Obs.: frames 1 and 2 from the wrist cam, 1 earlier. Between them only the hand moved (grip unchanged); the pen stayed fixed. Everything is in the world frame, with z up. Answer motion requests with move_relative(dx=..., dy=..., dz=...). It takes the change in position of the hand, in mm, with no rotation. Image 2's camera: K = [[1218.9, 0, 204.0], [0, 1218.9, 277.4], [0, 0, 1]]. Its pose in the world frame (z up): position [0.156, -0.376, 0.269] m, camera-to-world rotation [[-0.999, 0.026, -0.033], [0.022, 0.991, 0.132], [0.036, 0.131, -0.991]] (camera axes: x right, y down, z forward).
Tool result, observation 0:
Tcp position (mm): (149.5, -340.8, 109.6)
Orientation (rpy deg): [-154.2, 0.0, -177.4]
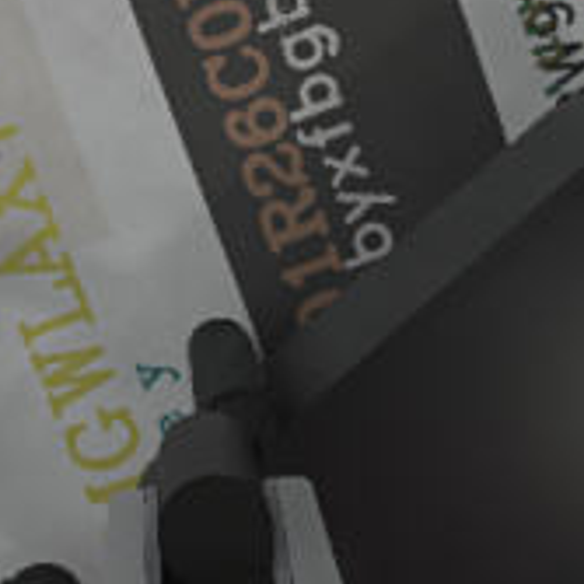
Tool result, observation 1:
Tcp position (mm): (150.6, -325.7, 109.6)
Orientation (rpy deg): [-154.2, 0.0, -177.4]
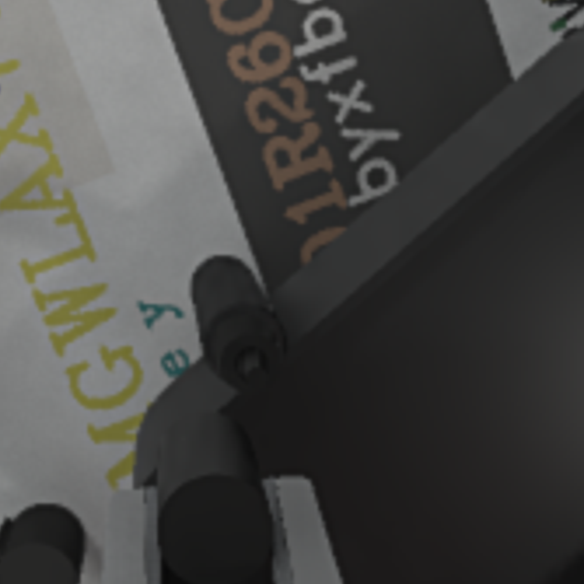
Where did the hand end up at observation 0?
(149.5, -340.8, 109.6)

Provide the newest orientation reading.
[-154.2, 0.0, -177.4]

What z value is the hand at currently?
109.6 mm
